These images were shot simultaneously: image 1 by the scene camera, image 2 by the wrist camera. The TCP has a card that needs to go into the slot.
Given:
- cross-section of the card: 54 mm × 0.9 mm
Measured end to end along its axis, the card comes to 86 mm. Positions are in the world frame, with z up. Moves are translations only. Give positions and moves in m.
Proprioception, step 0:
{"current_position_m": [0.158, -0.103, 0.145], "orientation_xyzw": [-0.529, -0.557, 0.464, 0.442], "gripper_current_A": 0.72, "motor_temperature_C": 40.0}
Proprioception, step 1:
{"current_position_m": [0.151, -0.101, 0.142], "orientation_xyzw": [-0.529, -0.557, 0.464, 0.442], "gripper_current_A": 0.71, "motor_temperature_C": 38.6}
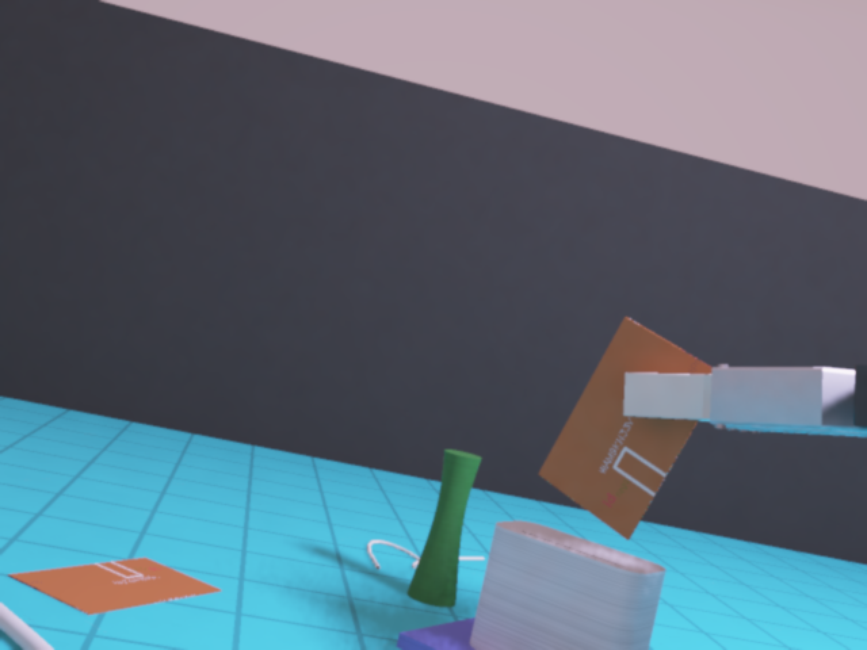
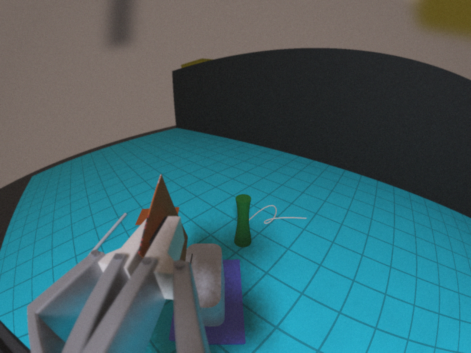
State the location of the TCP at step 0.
[0.158, -0.103, 0.145]
